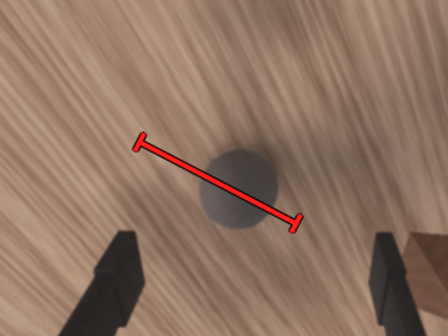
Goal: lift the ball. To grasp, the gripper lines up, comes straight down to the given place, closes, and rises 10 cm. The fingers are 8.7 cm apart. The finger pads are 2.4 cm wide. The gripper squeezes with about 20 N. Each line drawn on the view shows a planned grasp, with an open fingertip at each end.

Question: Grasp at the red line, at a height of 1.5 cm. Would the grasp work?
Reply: Yes
